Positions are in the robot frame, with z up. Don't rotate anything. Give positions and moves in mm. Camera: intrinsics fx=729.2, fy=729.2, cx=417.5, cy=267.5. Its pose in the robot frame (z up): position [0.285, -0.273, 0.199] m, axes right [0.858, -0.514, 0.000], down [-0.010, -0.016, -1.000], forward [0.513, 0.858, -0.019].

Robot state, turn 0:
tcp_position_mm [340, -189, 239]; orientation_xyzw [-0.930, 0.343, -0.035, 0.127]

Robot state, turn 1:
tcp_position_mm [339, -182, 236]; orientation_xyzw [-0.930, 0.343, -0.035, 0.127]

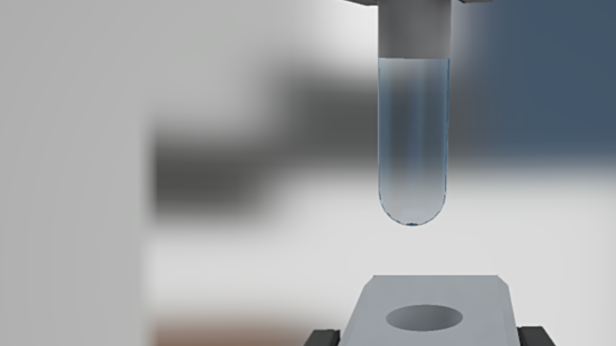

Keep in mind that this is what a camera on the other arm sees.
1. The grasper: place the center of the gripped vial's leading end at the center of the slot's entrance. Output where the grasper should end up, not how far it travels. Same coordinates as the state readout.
[343, -180, 221]

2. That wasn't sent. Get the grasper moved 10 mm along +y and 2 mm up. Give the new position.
[339, -172, 238]
